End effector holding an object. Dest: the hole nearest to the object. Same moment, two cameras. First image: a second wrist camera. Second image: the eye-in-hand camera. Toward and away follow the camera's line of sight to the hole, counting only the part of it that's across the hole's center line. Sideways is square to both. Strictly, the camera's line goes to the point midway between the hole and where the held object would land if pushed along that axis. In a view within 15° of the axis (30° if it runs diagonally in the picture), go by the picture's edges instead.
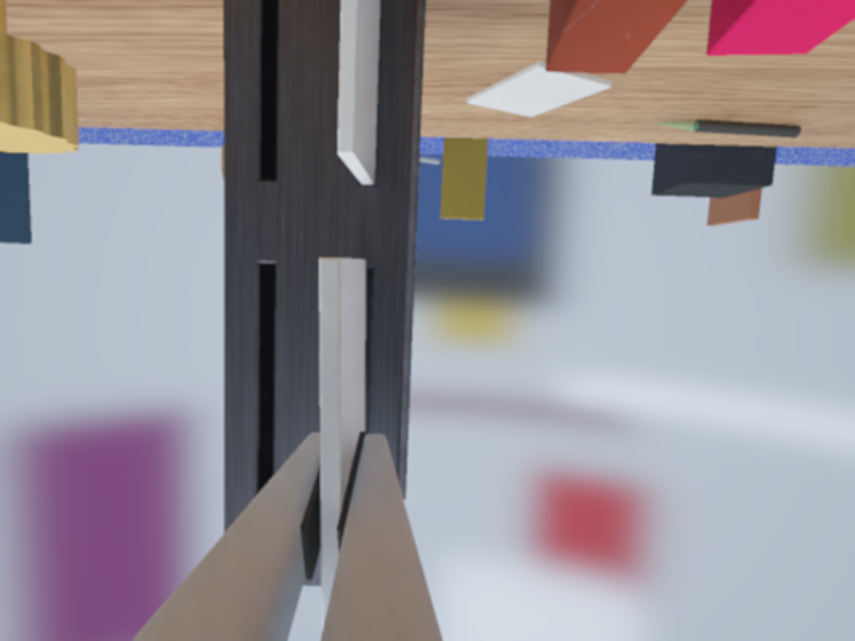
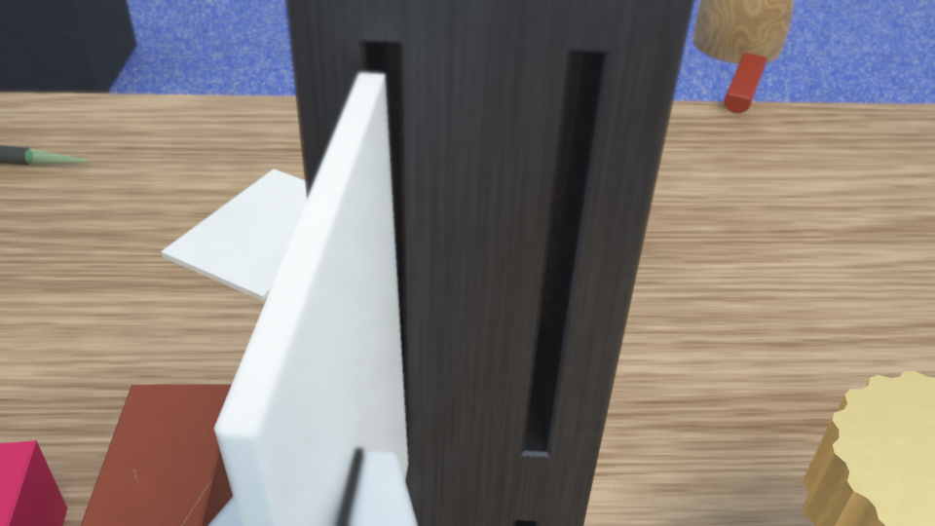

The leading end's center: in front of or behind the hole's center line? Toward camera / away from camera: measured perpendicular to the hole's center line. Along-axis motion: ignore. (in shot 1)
In front
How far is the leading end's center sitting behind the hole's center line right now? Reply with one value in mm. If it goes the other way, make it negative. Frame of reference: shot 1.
-2
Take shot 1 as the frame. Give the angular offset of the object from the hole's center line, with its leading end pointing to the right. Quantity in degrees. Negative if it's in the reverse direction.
-3
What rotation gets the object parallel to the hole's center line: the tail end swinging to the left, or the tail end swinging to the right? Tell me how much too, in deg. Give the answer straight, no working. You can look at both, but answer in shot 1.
Left, 3 degrees
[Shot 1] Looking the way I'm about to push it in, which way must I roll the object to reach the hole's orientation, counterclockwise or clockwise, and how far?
Clockwise, 2°.
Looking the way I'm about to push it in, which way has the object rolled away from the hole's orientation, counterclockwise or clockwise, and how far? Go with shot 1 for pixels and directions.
Counterclockwise, 2°.
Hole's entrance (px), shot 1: (359, 411)
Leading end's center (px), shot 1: (359, 404)
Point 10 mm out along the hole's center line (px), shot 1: (352, 426)
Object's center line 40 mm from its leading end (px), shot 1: (335, 488)
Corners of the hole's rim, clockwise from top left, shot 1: (356, 266), (371, 267), (363, 547), (348, 546)
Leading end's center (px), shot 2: (388, 304)
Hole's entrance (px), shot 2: (388, 285)
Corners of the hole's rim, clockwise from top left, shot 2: (363, 44), (397, 46), (405, 447), (383, 446)
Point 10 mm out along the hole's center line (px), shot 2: (379, 344)
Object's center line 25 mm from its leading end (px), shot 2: (347, 476)
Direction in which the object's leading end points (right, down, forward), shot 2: [0.09, -0.63, 0.77]
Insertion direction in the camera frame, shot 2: [0.04, -0.64, 0.77]
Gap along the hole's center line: 1 mm
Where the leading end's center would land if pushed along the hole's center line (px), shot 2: (389, 297)
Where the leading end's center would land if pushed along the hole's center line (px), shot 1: (359, 402)
